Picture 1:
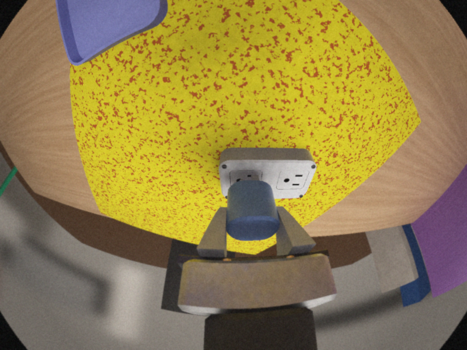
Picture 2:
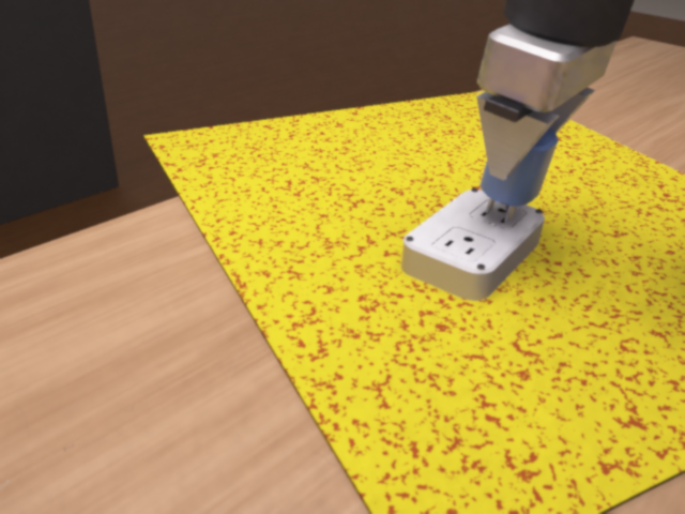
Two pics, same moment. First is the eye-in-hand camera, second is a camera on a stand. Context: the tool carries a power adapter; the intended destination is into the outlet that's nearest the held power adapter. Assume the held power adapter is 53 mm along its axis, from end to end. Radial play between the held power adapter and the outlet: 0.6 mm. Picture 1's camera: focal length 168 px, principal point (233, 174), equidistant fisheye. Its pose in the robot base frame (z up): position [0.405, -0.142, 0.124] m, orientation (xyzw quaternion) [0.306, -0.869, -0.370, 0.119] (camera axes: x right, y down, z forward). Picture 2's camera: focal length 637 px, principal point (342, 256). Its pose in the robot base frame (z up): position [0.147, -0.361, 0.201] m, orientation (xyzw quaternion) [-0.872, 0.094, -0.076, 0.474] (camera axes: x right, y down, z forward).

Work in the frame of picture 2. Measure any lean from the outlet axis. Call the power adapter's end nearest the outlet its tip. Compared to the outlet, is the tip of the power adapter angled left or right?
Left.
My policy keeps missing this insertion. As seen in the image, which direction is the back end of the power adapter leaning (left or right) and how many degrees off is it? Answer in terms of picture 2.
Right, 5 degrees
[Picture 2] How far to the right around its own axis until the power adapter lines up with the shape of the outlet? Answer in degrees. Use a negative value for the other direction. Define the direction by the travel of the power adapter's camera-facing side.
1
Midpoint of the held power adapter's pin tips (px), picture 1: (248, 180)
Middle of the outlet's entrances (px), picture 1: (245, 180)
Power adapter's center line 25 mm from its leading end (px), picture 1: (250, 201)
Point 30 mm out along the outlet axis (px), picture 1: (246, 207)
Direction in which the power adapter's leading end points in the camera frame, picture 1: [0.00, -0.64, 0.77]
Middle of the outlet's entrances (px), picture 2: (498, 213)
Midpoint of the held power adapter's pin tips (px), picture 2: (501, 212)
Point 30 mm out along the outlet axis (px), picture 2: (507, 168)
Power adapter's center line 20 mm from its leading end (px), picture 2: (511, 183)
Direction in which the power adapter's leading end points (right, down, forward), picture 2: [-0.12, 0.79, 0.60]
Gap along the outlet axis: 2.8 mm
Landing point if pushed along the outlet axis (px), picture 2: (501, 216)
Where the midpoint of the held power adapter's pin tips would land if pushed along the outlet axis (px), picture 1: (248, 178)
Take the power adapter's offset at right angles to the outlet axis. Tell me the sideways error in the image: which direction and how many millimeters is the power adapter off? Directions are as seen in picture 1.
Right, 2.6 mm
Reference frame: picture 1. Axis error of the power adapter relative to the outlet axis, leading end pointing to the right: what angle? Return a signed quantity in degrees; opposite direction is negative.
-2
